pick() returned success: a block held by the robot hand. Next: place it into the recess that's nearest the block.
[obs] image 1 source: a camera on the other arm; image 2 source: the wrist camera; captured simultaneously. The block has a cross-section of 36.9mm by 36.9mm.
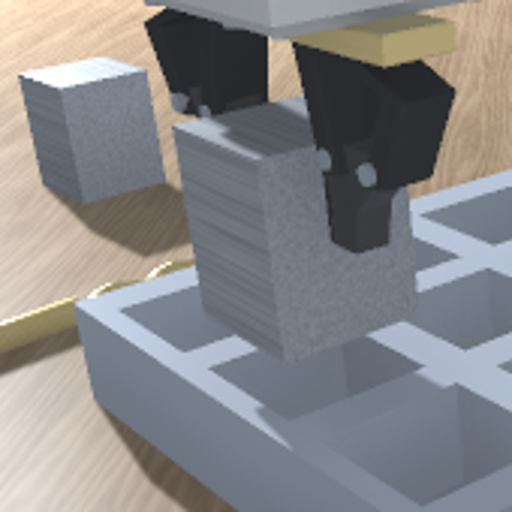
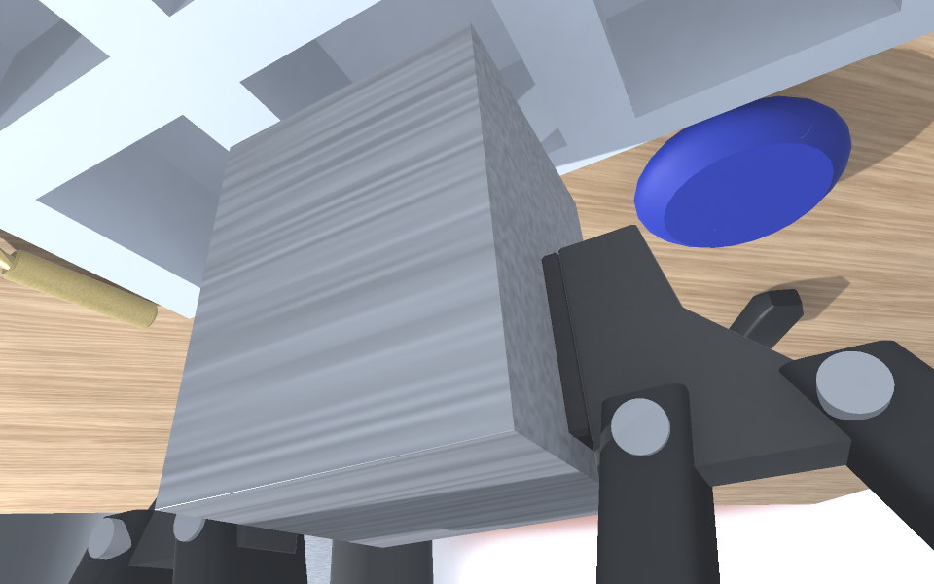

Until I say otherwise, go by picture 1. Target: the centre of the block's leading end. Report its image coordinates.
x=311, y=315

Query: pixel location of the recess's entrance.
x=315, y=367

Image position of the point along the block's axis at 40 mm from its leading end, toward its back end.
x=290, y=154

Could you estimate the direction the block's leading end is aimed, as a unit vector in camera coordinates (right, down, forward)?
[0.03, 0.89, 0.45]

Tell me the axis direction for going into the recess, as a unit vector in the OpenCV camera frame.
[0.03, 0.89, 0.45]

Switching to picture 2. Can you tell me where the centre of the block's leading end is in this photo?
x=417, y=177

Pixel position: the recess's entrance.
x=416, y=116

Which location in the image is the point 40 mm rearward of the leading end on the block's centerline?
x=424, y=443

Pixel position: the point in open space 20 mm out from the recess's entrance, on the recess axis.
x=419, y=212

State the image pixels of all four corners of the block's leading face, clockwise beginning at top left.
x=230, y=147, x=470, y=20, x=575, y=203, x=386, y=272

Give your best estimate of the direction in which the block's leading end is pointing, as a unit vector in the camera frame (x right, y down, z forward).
[-0.06, -0.85, 0.52]

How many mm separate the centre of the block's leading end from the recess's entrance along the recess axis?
13.7 mm

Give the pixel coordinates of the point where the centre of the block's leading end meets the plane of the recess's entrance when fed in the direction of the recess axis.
x=416, y=113

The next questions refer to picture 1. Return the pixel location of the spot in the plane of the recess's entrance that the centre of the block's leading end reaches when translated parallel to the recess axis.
x=318, y=366

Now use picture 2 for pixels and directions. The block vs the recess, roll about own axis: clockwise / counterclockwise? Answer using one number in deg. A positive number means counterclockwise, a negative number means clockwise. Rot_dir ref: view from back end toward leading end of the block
0

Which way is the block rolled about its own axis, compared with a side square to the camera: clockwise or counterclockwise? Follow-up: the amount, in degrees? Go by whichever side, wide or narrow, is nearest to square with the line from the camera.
Counterclockwise, 31°

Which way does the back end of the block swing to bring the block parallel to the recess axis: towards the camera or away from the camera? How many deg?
0°

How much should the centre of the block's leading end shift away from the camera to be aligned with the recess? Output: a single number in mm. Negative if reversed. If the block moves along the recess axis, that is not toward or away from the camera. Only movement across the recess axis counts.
0.6
